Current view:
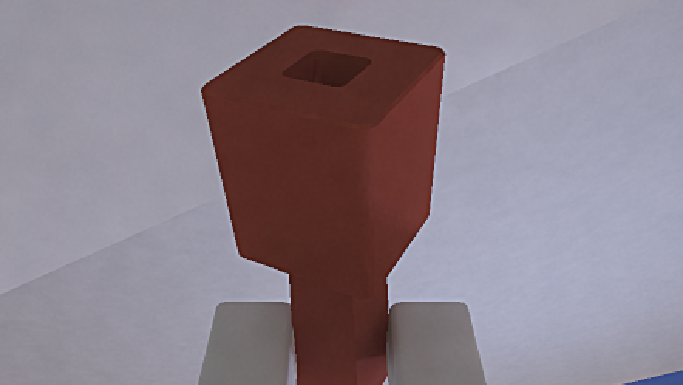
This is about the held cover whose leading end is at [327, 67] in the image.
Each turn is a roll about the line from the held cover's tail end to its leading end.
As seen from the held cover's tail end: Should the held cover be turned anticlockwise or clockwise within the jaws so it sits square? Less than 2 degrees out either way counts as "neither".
clockwise

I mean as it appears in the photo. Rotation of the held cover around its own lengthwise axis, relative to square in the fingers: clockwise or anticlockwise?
clockwise

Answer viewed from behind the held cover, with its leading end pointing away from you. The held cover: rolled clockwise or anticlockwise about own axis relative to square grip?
anticlockwise
